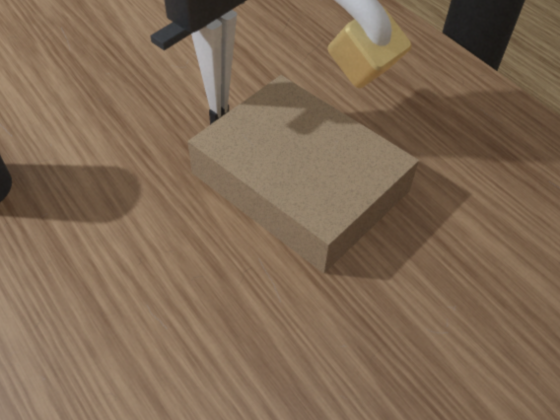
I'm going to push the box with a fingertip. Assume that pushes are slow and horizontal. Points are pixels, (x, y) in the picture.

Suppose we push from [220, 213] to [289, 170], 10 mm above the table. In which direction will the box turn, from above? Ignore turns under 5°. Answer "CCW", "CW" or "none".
CW
